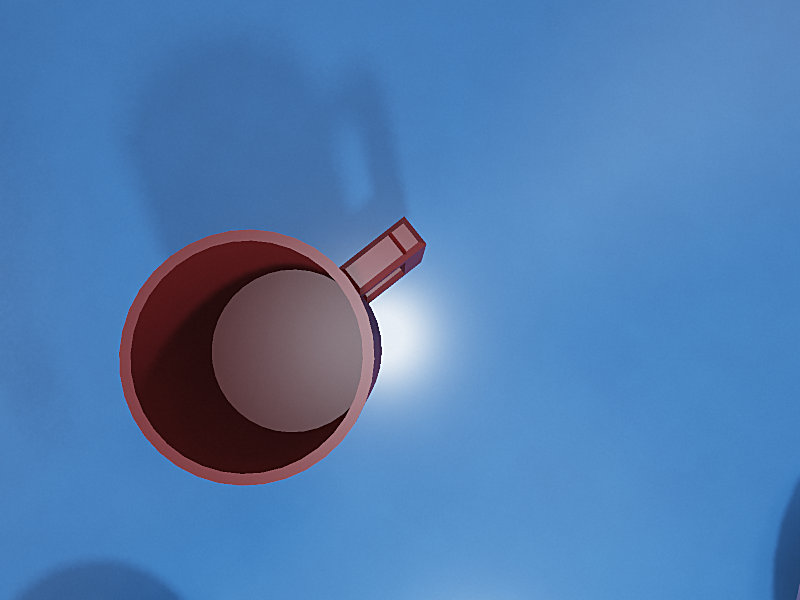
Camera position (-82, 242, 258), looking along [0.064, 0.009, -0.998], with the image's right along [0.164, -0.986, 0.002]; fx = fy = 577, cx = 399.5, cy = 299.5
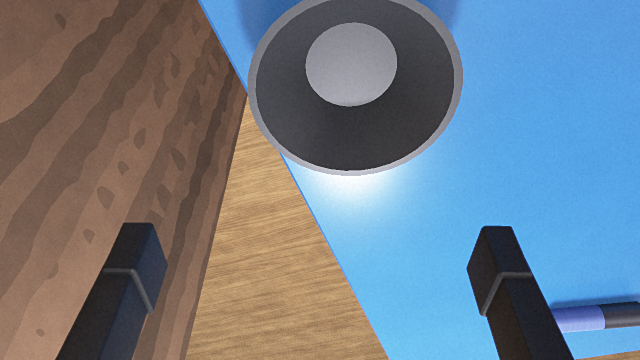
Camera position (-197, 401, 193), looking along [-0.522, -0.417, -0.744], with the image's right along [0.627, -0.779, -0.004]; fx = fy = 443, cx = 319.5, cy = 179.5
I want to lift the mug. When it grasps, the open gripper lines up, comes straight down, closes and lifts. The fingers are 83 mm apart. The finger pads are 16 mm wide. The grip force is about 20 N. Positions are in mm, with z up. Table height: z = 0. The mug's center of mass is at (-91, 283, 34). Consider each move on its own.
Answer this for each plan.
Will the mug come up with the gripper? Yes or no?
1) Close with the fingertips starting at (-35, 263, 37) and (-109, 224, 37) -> Yes
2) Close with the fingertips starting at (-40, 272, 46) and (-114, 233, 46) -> Yes
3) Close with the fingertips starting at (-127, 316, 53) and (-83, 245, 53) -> Yes
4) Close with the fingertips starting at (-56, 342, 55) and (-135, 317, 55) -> No
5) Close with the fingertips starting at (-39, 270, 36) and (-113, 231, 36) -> Yes
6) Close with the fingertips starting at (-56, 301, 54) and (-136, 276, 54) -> Yes
